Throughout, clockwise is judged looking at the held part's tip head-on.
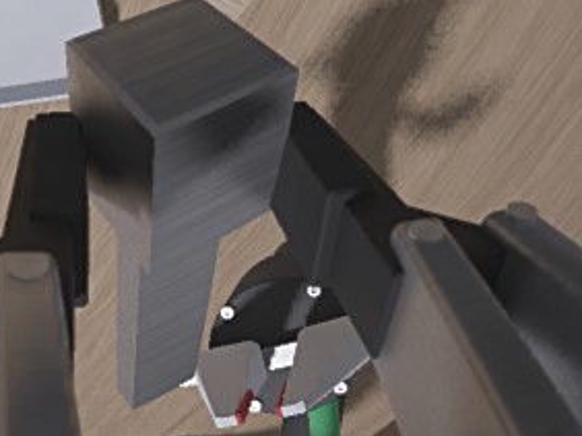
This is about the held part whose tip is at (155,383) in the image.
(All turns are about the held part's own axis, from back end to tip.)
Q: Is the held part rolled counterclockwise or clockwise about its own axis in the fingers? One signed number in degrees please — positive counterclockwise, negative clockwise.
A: -26

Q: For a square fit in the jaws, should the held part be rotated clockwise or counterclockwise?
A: Counterclockwise
